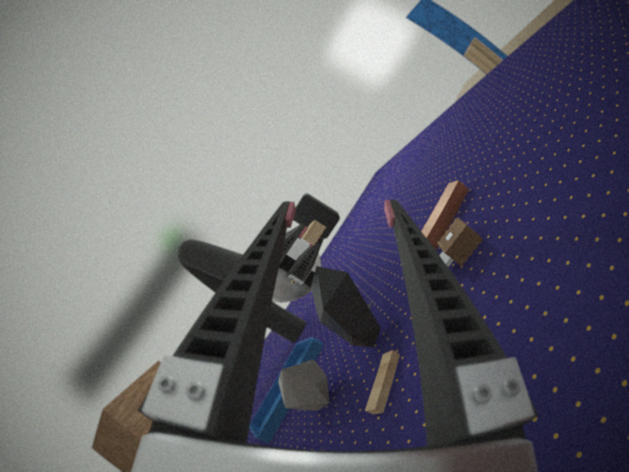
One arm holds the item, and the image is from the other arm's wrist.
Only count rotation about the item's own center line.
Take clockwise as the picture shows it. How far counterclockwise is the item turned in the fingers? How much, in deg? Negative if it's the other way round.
0
